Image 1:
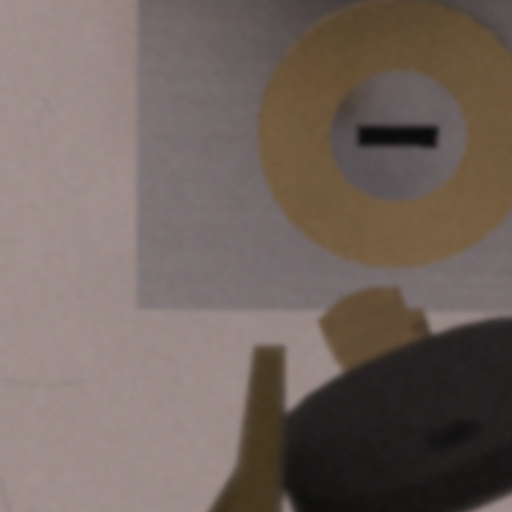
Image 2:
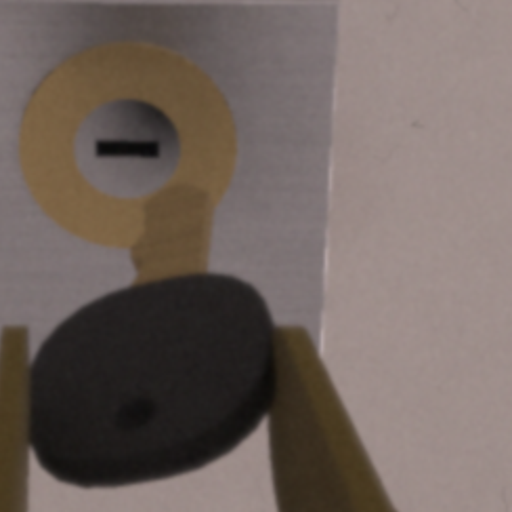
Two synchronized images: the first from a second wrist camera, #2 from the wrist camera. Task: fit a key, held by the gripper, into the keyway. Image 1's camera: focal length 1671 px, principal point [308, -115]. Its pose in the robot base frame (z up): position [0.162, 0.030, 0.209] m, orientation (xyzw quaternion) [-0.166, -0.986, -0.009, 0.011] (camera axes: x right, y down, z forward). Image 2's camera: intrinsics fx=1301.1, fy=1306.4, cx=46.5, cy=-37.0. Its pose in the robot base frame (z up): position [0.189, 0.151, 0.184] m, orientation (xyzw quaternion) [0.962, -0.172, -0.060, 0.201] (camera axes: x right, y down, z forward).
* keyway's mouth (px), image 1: [397, 136]
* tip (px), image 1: [358, 303]
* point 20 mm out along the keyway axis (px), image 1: [413, 206]
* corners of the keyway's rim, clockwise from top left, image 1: [357, 124], [438, 125], [438, 147], [356, 146]
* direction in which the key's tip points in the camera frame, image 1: [-0.16, -0.03, 0.99]
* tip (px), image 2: [178, 192]
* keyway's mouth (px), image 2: [127, 148]
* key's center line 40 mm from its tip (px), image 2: [136, 453]
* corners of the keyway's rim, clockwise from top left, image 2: [95, 140], [159, 140], [159, 157], [95, 156]
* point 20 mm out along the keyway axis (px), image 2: [129, 214]
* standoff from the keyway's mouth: 27 mm
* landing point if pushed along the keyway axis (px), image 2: [167, 104]
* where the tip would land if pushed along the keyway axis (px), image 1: [345, 193]
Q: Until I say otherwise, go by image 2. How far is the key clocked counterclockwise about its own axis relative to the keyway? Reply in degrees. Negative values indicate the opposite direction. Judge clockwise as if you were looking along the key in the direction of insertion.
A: 20
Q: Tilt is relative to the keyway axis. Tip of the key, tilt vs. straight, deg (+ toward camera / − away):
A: 8°
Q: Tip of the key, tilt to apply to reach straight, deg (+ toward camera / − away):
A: -8°
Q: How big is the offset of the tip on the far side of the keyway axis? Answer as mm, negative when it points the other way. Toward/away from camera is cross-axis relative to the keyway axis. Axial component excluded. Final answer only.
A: -6
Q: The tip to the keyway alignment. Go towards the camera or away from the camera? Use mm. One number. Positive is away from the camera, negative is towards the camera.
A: 6
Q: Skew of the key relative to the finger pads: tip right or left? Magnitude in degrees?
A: right, 10°
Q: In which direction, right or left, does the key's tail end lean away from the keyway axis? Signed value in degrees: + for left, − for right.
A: 8
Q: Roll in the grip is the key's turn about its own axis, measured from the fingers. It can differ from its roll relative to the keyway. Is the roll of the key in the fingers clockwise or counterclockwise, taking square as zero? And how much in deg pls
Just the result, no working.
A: counterclockwise, 21°
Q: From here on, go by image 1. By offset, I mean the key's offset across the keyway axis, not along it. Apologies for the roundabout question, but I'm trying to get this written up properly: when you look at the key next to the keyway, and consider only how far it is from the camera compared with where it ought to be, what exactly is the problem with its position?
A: It's too far from the camera
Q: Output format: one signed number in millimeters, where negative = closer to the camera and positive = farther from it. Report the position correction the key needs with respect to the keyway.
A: -5
